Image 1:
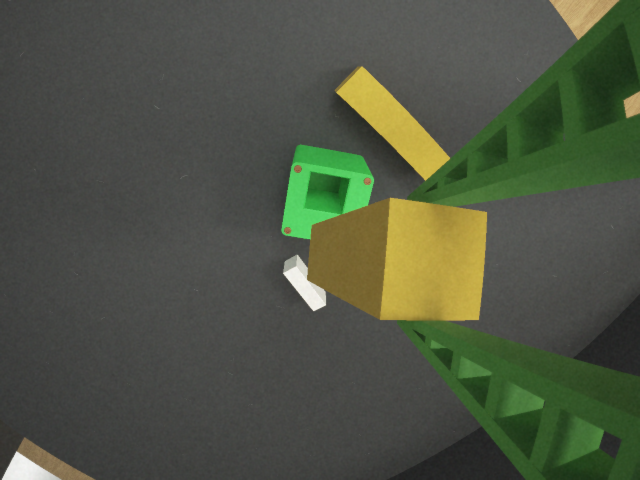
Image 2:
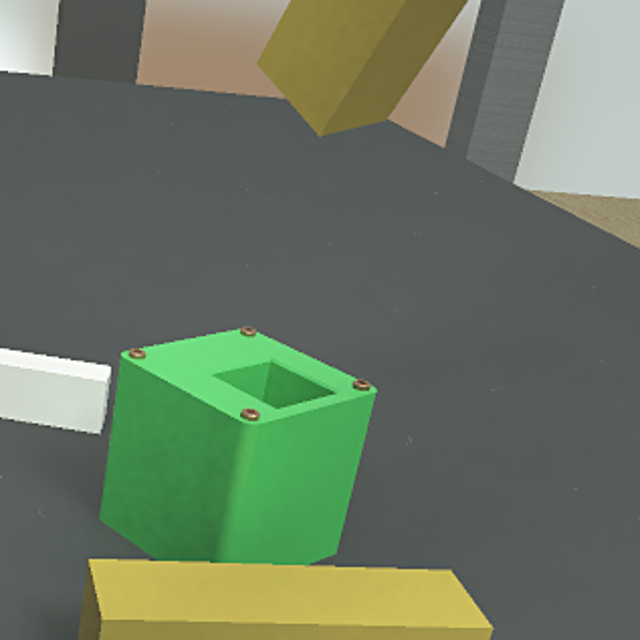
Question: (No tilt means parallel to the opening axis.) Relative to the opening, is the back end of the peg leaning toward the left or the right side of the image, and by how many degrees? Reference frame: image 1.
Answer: Toward the right side, 13 degrees
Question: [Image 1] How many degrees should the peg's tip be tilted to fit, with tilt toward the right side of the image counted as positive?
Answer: 13°
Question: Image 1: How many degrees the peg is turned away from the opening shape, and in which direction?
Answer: 3° counterclockwise
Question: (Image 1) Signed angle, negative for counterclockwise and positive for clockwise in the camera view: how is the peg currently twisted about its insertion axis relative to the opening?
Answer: -3°
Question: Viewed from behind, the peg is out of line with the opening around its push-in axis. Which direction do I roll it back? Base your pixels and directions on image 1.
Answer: Clockwise
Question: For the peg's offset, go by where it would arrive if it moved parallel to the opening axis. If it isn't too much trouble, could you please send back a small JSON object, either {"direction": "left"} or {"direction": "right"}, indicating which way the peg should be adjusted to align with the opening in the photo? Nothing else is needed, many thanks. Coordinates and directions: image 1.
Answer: {"direction": "left"}
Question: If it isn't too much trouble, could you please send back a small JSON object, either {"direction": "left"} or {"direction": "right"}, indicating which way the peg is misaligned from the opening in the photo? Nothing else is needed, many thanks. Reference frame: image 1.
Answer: {"direction": "right"}
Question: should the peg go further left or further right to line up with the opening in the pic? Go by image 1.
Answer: further left
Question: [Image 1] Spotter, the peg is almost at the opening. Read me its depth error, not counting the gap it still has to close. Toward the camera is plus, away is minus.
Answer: -2.4 mm
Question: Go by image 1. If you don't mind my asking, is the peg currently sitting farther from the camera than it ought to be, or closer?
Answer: farther
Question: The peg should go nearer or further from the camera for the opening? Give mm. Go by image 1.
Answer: Nearer, 2.4 mm.
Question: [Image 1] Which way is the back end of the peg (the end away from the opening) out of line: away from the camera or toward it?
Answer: Toward it
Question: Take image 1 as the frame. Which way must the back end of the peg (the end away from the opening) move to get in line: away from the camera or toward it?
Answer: Away from the camera
